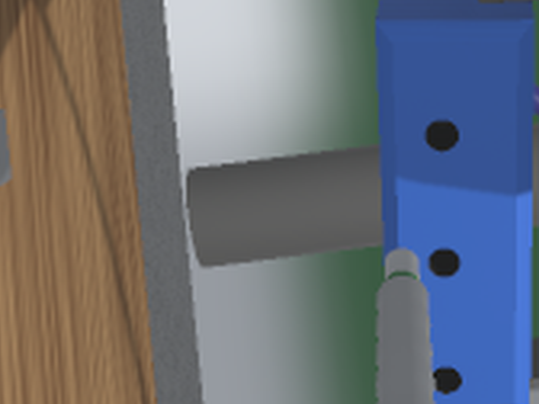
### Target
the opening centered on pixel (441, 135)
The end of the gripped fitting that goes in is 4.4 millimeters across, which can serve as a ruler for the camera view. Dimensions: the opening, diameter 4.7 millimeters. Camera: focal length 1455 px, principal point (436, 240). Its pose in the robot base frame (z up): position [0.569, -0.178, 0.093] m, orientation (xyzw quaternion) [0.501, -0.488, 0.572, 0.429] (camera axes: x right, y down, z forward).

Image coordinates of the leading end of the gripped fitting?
(401, 263)
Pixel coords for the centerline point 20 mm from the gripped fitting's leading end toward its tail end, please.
(404, 340)
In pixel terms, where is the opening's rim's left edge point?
(425, 134)
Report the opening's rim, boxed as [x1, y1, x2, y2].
[425, 120, 458, 150]
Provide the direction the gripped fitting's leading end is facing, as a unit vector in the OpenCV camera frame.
[-0.04, -0.43, 0.90]
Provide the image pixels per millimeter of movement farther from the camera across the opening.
6.6
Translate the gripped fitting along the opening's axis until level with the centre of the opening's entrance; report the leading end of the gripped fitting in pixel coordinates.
(409, 181)
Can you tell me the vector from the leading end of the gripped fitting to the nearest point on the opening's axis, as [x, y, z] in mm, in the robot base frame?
[5.2, 4.1, 5.4]
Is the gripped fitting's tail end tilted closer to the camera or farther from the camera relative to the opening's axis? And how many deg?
0 deg
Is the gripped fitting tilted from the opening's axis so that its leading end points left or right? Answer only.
Left
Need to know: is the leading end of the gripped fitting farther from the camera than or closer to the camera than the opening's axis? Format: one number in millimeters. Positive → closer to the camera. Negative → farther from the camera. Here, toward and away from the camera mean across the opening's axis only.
-7.5
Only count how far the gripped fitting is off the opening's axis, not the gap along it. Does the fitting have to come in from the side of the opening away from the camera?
Yes
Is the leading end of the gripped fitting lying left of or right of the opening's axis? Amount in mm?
4.2 mm left
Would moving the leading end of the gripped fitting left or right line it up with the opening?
Right
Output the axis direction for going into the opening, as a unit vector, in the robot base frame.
[0.56, -0.82, 0.10]
